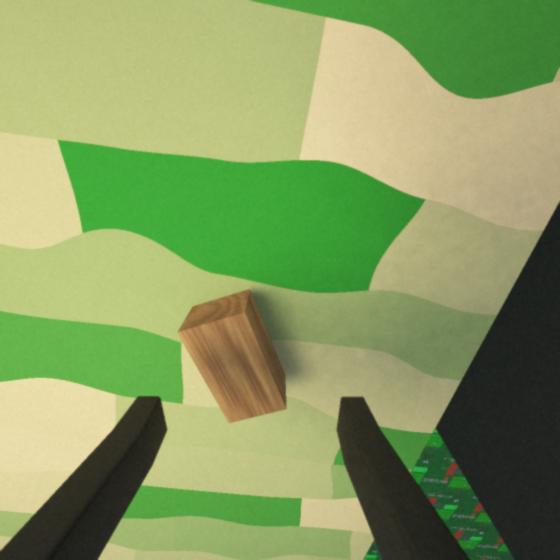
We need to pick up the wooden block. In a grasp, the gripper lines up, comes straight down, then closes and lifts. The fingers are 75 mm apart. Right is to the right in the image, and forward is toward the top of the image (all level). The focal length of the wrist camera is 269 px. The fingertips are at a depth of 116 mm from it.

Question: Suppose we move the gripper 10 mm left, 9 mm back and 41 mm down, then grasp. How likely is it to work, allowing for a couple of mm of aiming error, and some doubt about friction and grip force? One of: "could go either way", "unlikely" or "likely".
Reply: likely
